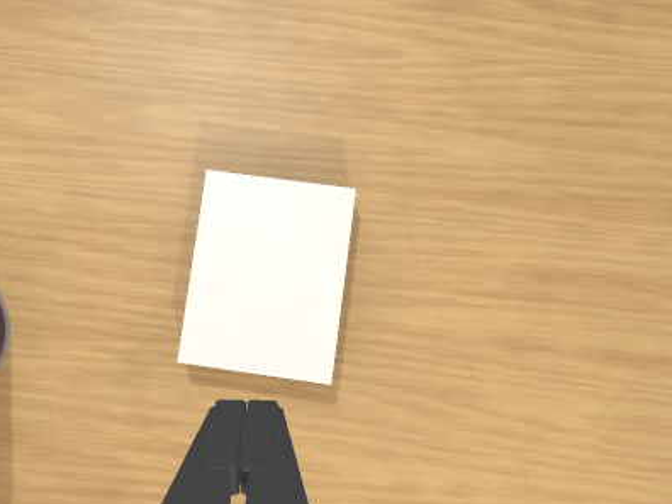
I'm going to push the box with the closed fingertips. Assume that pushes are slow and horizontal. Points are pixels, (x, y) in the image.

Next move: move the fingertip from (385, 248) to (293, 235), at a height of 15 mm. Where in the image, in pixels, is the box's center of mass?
(268, 275)

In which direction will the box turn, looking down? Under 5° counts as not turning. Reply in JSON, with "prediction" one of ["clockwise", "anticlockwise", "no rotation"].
{"prediction": "anticlockwise"}
